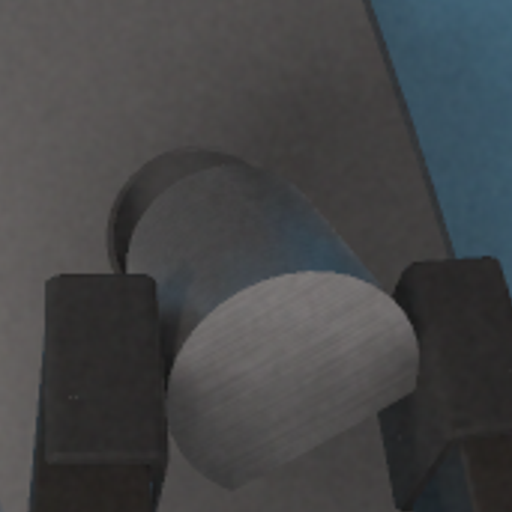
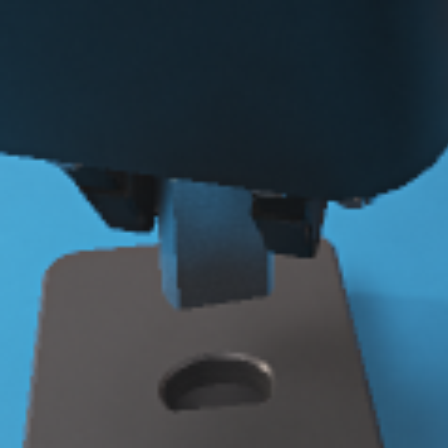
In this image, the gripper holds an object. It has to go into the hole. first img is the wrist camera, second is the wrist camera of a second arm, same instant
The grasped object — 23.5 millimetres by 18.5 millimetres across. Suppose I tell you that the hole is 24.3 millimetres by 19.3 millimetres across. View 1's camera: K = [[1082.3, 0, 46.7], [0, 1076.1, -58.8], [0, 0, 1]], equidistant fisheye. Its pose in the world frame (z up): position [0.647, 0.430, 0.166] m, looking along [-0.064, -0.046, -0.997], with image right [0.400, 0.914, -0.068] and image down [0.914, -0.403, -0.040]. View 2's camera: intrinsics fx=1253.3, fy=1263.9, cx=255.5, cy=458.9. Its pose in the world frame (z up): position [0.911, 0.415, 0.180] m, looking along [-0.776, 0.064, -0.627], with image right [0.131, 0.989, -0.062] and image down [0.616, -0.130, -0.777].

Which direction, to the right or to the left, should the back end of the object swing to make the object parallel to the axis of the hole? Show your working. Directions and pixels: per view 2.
Leading end at (217, 282)
20 mm back along its center line: (215, 204)
If it were straight, that would be at (209, 196)
The difference has a component of 5.3 px to the right
At about 4.98 px/mm, that's 5.3 / 4.98 = 1.1 mm
Its back end leans asin(1.1 / 20) = 3° that way, so its leading end points to the left
So: left

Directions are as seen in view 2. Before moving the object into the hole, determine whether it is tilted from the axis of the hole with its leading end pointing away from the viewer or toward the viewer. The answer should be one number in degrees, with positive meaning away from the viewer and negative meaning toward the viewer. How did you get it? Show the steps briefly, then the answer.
If it were straight, the object would be seen about 59° from end-on
It's seen about 50° from end-on
Its back end leans 59 - 50 = 9° toward the viewer, so its leading end points away from the viewer
So: +9

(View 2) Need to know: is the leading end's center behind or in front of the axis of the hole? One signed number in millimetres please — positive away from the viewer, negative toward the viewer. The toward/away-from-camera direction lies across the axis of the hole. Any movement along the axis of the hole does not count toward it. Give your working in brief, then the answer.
View 2: leading end at (217, 282), hole at (217, 385)
View 1: leading end at (227, 260), hole at (201, 237)
Let g be the gap along the axis, d the offset away from view 2's camera, and s the offset to the right in view 2
s ≈ 2.2 mm
In view 2 it looks 21.4 mm out along the axis: 0.82 g + 0.58 d = 21.4
In view 1 it looks 3.6 mm out along the axis: 0.24 g - 0.97 d - 0.04 s = 3.6
Solving: g = 24.5 mm, d = 2.3 mm
So: +2.3

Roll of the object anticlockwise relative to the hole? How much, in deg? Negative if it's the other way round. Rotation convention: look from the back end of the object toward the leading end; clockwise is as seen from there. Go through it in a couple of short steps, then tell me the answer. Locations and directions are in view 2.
Across its leading end, its midline runs from (163, 291) to (271, 274)
Matched to the hole, that would run from (162, 285) to (272, 280)
So it's rolled about 9° anticlockwise
So: +9

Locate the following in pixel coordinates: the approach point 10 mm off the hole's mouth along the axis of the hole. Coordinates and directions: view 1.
(206, 254)

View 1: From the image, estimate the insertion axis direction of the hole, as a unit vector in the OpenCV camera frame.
[0.07, 0.04, 1.00]

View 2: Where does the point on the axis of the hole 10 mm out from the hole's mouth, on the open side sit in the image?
(213, 347)

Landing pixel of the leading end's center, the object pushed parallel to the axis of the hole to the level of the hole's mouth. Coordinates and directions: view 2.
(226, 378)

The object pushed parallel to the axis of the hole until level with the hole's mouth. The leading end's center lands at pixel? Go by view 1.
(210, 216)

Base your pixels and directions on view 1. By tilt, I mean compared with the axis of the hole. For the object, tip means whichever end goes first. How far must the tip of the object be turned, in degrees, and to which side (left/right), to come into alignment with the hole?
6 degrees, right

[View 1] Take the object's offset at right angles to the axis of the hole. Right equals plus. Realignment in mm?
-1.2 mm
